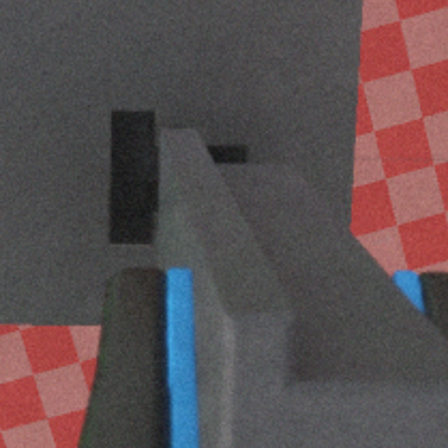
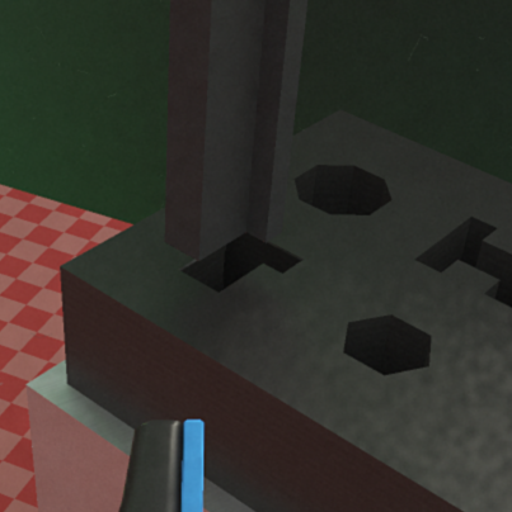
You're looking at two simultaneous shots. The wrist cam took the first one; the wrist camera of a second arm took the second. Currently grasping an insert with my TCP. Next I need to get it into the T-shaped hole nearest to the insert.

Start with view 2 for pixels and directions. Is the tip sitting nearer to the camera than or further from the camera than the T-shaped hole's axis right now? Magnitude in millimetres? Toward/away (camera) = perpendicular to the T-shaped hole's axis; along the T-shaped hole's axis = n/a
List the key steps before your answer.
Tip at [214, 234], T-shaped hole at [232, 259]
Gap along the axis ≈ 7.3 mm
Pushed straight in, it lands at [211, 271]
Its miss has a component of 13.1 px nearer to the camera
Scale that way ≈ 3.45 px/mm
Offset = 13.1 / 3.45 = 3.8 mm
=> nearer, 3.8 mm
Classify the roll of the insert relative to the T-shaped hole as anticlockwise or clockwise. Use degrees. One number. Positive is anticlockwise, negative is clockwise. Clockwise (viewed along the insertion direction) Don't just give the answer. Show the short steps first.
Across its tip, its midline runs from [181, 217] to [248, 253]
Matched to the T-shaped hole, that would run from [181, 217] to [248, 253]
So it's rolled about 0°
=> 0
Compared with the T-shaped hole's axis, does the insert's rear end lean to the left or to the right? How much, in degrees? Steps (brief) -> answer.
Tip at [214, 234]
30 mm back along its center line: [224, 62]
If it were straight, that would be at [223, 62]
The difference has a component of 0.6 px to the right
At about 6.91 px/mm, that's 0.6 / 6.91 = 0.1 mm
Its rear end leans asin(0.1 / 30) = 0° that way
=> 0 degrees
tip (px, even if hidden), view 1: [224, 193]
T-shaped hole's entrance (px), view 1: [178, 179]
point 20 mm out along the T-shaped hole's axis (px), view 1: [189, 212]
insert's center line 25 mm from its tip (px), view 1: [247, 239]
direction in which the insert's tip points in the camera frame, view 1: [-0.02, -0.20, 0.98]
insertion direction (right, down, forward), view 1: [-0.02, -0.21, 0.98]
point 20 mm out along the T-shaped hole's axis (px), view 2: [239, 156]
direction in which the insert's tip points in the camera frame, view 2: [-0.06, 0.74, 0.67]
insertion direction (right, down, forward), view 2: [-0.06, 0.74, 0.67]
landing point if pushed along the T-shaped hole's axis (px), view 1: [218, 182]
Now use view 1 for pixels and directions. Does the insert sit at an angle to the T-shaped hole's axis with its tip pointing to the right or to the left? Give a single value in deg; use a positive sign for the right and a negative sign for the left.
0
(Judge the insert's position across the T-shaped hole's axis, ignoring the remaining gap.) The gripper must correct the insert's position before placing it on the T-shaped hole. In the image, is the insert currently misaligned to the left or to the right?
To the right
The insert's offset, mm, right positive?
5.1 mm
